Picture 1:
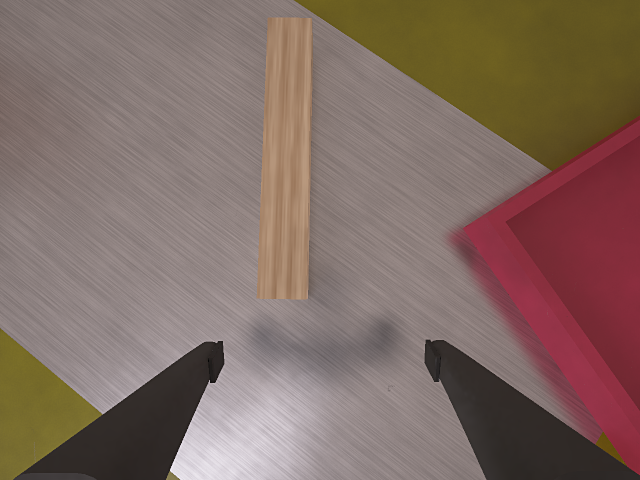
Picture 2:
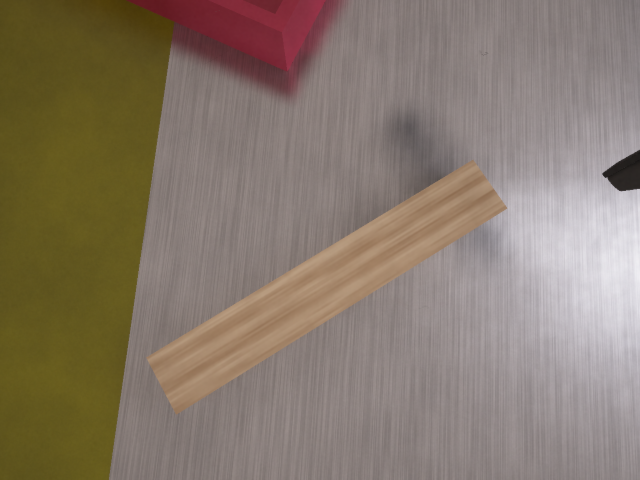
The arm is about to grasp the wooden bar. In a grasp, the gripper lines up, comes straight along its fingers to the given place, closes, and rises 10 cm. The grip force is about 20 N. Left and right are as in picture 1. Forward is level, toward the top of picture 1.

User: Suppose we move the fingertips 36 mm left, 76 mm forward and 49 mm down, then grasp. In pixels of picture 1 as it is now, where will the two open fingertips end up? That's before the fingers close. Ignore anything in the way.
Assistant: (192, 211) and (339, 210)

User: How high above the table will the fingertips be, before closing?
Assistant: 14 mm

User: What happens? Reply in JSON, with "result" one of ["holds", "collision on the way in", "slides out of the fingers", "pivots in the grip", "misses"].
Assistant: {"result": "holds"}
